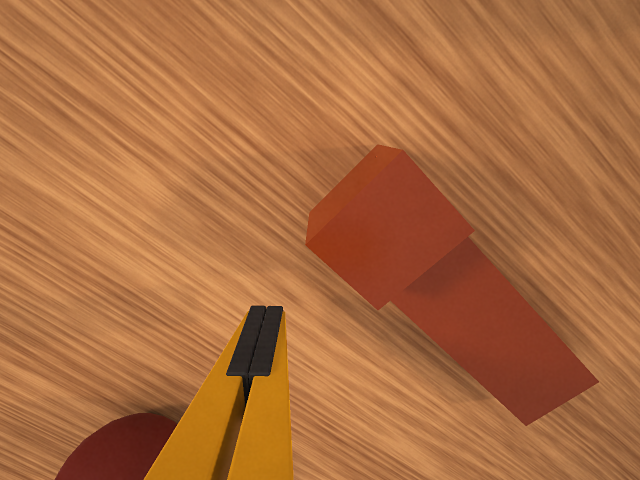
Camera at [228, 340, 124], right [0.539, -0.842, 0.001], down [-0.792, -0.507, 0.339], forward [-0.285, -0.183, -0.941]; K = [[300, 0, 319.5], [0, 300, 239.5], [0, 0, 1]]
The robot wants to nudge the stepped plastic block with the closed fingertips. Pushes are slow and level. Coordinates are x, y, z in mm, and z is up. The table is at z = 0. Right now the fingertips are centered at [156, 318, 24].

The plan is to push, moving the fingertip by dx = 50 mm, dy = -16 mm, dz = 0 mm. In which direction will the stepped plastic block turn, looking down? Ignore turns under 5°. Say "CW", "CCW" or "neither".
CW
